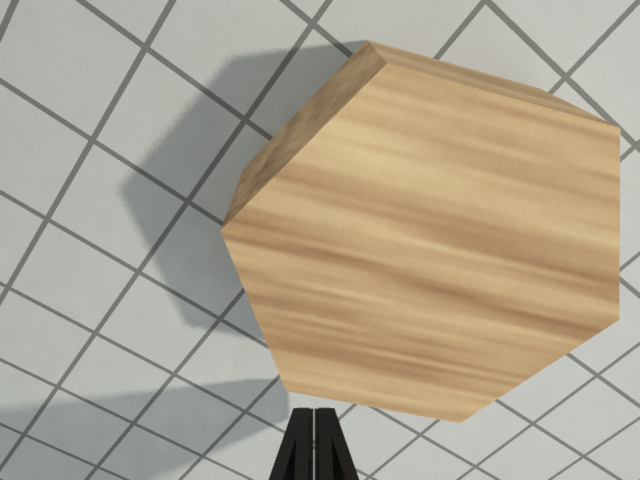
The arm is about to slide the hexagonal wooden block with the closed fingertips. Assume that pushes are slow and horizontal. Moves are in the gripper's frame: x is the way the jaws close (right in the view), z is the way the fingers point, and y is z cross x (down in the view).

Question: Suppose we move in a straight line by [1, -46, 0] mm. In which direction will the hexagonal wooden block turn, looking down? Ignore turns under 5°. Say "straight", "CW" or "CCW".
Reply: CW

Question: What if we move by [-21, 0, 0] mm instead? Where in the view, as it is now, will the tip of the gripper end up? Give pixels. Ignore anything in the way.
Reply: [236, 429]
